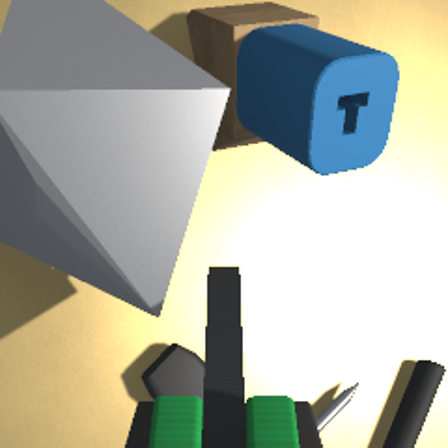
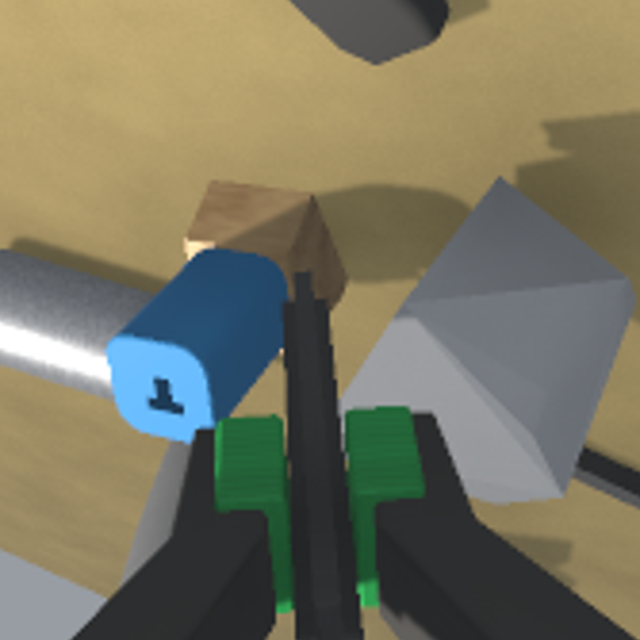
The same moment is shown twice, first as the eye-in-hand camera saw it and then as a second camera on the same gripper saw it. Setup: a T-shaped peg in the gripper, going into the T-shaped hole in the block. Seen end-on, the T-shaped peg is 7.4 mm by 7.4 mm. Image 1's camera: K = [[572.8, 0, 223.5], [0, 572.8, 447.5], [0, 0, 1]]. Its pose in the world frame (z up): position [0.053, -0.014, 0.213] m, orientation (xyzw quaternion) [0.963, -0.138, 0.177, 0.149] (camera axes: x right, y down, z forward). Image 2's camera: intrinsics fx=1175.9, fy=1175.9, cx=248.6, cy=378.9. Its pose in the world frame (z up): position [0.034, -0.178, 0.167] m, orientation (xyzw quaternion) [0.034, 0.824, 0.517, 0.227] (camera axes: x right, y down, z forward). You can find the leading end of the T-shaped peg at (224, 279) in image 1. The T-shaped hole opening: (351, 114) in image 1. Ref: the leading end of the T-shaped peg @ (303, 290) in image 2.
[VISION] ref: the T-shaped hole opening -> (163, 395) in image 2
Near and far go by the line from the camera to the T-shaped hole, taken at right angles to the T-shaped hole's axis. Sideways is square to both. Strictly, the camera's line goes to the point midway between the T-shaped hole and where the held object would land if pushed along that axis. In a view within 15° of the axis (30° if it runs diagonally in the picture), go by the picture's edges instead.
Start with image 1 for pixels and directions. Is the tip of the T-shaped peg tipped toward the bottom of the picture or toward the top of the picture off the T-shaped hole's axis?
up
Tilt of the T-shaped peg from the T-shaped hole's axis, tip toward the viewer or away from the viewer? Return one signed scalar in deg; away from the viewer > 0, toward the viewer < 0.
20
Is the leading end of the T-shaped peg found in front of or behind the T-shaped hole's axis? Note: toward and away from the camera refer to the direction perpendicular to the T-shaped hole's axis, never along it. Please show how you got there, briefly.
Image 1: tip at (224, 279), T-shaped hole at (351, 114)
Image 2: tip at (303, 290), T-shaped hole at (163, 395)
Let g be the gap along the axis, d the offset away from image 1's camera, and s the offset downward in image 1
s ≈ 43.7 mm
In image 1 it looks -11.5 mm out along the axis: 0.64 g + 0.75 d - 0.18 s = -11.5
In image 2 it looks 5.9 mm across the axis (right is positive): -1.0 d - 0.03 s = 5.9
Solving: g = 2.8 mm, d = -7.2 mm
Answer: in front
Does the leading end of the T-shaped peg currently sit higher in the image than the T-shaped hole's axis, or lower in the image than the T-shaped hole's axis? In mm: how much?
lower, 43.7 mm
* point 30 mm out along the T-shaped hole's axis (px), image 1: (444, 159)
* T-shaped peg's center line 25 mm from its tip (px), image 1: (224, 344)
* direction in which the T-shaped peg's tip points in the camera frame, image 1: [0.00, -0.74, 0.68]
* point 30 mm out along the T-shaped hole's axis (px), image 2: (78, 493)
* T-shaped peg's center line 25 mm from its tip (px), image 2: (310, 374)
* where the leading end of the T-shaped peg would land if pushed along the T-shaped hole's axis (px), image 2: (310, 282)
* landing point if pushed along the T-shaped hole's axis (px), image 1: (219, 274)
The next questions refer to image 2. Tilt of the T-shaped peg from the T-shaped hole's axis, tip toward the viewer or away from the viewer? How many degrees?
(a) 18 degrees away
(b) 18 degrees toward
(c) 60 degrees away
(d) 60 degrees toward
a
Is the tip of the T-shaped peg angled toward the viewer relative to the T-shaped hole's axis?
no
